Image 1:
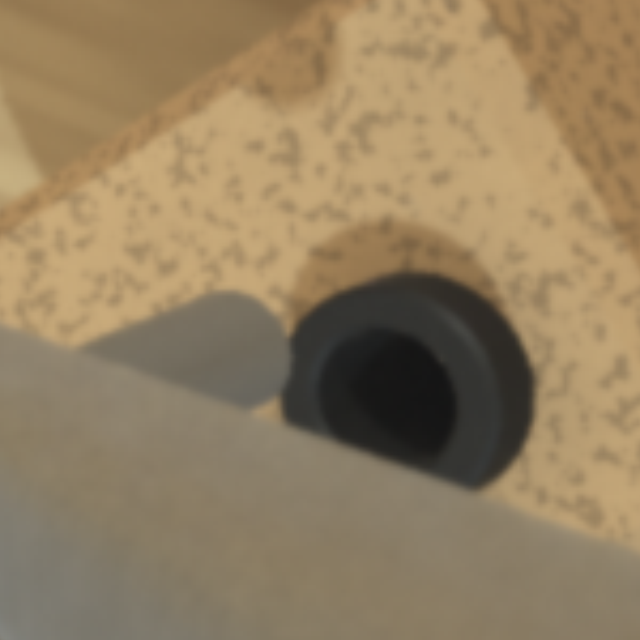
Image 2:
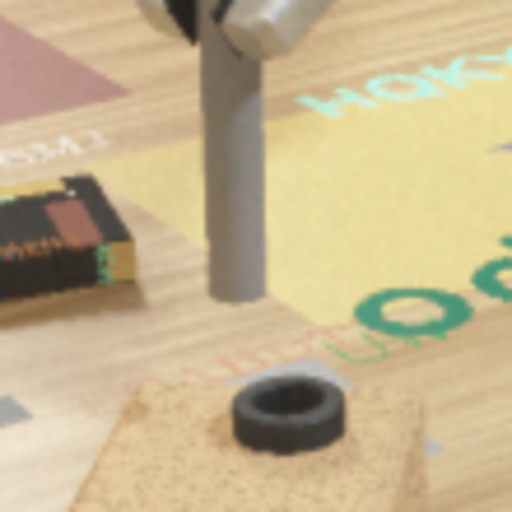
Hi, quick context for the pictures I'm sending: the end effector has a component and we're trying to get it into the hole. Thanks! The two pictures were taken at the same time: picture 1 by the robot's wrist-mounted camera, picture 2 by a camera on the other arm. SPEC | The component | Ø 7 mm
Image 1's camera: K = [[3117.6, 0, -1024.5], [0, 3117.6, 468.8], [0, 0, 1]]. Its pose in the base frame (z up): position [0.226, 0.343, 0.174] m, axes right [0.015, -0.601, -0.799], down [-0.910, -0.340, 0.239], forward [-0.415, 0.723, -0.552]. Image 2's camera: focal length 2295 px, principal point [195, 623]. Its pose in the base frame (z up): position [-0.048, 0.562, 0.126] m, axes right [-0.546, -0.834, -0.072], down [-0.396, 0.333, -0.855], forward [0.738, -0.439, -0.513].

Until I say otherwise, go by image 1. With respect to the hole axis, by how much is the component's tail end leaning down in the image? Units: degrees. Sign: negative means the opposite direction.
+1
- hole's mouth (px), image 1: [382, 401]
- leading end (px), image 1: [231, 350]
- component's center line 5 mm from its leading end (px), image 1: [182, 372]
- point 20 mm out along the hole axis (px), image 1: [178, 485]
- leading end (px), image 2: [237, 292]
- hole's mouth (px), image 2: [287, 398]
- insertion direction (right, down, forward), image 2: [0.07, 0.86, 0.51]
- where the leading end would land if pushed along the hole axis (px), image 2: [244, 390]
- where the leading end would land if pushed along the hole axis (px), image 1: [357, 303]
